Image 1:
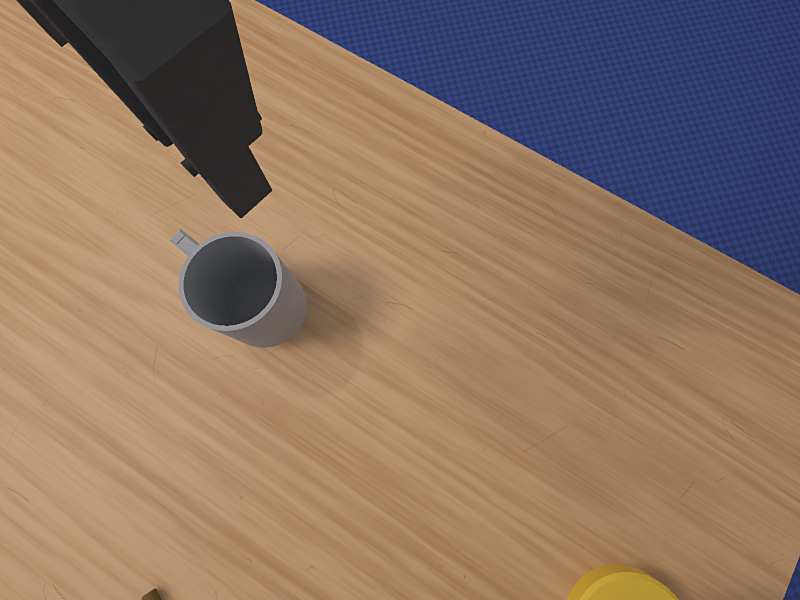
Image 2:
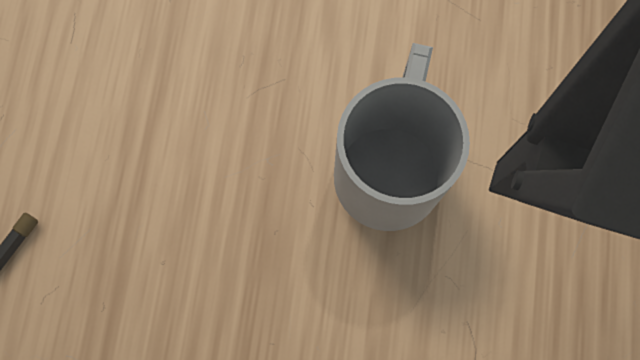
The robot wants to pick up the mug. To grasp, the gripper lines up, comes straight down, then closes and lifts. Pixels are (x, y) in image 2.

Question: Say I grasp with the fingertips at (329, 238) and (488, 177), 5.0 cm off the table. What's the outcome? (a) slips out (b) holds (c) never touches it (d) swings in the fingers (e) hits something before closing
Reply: a
